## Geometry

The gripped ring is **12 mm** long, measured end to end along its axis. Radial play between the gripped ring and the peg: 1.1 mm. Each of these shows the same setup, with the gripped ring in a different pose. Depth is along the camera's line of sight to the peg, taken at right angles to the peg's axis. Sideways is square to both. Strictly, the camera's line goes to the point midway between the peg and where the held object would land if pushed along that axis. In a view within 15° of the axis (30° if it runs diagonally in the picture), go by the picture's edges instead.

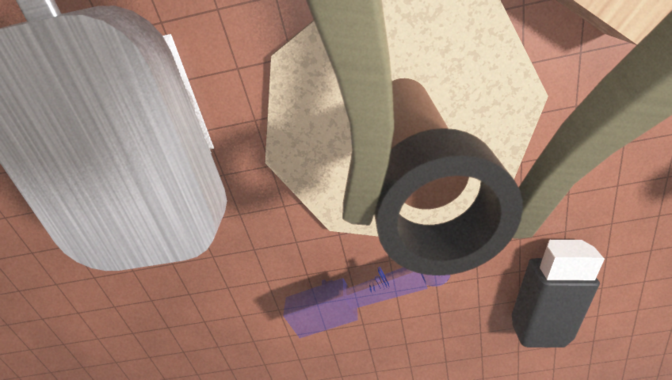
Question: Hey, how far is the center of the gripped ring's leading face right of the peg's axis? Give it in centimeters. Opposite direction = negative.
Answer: 0.00
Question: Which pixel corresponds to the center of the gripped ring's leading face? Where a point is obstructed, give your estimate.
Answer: (434, 187)
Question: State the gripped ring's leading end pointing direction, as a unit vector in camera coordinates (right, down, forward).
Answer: [-0.03, -0.52, 0.85]

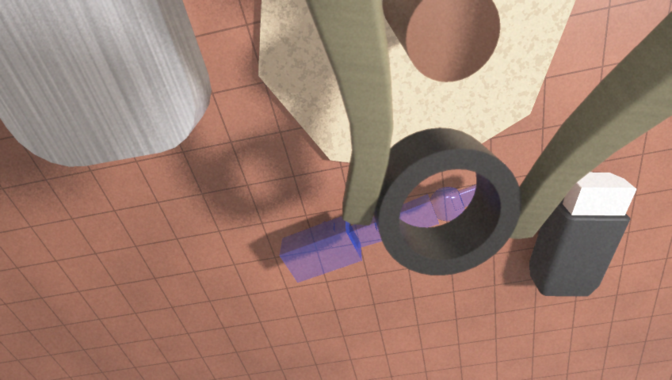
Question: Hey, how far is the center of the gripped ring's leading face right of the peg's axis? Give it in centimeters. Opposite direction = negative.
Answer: -1.81
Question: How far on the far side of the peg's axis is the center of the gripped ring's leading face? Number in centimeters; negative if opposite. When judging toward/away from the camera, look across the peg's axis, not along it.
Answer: 2.45
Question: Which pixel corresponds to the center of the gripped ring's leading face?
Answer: (431, 188)
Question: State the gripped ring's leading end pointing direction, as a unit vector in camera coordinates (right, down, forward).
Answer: [-0.08, -0.44, 0.89]

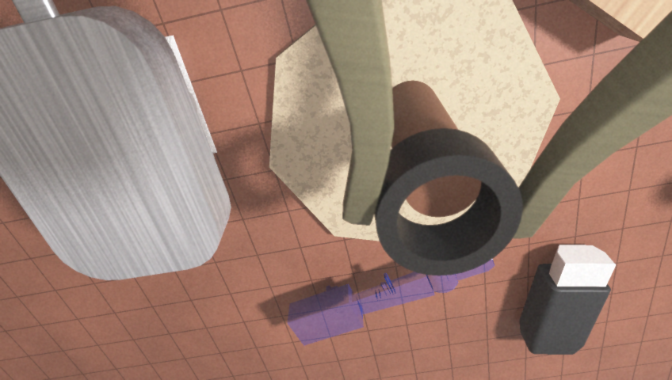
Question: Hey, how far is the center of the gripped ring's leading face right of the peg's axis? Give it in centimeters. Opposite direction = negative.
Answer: -0.18
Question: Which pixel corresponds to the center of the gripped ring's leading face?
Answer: (435, 187)
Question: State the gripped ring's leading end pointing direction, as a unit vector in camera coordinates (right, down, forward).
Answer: [-0.01, -0.52, 0.86]

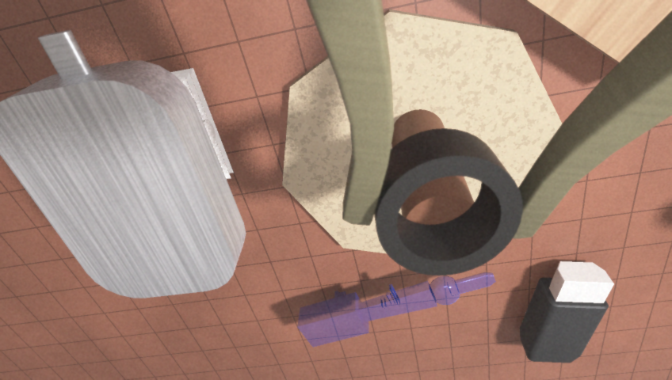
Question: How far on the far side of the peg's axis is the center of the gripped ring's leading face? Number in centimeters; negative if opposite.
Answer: -1.17
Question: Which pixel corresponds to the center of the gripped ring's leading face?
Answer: (435, 187)
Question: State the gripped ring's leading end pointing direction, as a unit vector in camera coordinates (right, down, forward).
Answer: [-0.01, -0.52, 0.85]

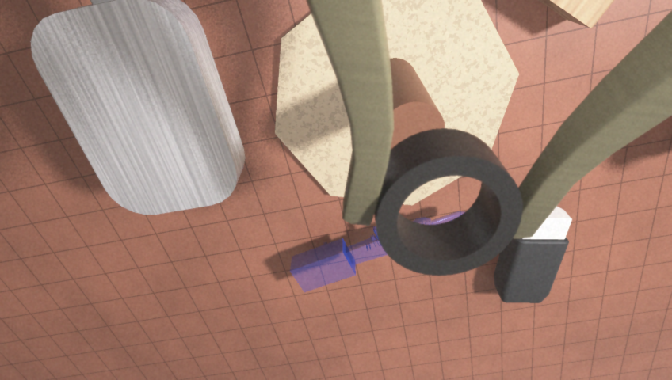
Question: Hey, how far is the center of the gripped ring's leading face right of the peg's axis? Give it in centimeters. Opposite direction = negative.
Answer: 0.00
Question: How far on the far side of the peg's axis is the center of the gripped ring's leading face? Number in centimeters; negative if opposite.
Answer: 0.00
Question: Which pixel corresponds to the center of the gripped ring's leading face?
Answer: (435, 187)
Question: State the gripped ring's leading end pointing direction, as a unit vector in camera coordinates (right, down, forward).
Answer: [-0.01, -0.52, 0.85]

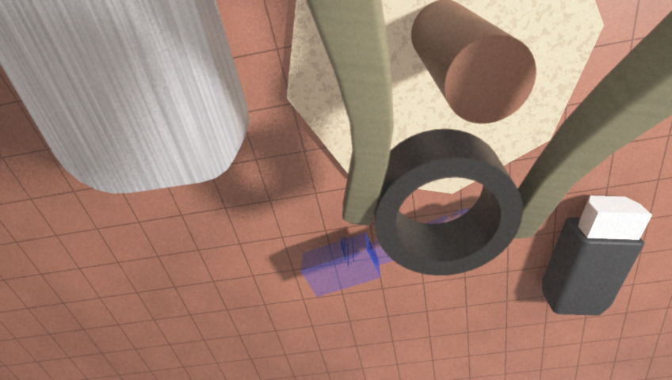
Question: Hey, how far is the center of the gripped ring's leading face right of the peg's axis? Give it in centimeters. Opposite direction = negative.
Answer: -1.91
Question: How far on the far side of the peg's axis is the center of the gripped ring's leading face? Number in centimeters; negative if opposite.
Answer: 1.31
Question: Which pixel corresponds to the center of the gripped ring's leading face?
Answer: (436, 187)
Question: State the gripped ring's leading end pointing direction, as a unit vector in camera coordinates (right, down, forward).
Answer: [0.02, -0.54, 0.84]

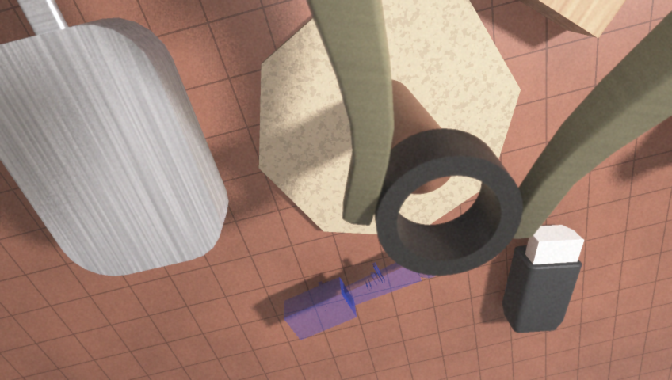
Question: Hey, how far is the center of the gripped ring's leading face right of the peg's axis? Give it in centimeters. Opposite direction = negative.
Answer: -0.03
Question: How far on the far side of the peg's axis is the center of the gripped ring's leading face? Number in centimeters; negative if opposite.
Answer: -0.02
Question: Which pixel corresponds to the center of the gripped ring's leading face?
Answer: (435, 187)
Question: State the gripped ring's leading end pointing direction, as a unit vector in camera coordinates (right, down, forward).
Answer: [-0.01, -0.52, 0.85]

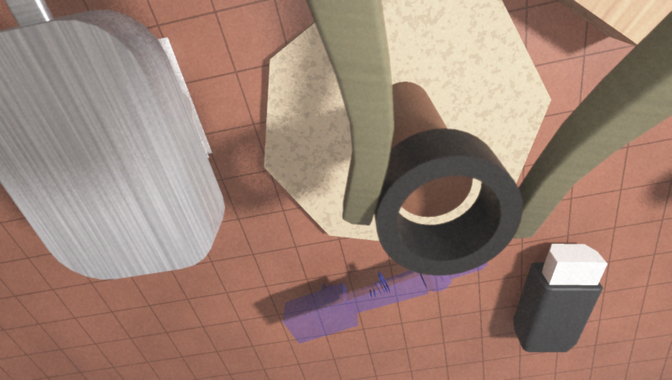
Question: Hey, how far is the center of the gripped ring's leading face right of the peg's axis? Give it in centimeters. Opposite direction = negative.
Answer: 0.03
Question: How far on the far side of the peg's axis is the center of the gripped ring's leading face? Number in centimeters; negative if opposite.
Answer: -0.04
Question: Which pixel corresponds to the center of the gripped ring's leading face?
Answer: (435, 187)
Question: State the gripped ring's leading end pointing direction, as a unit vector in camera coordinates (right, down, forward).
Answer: [-0.01, -0.52, 0.85]
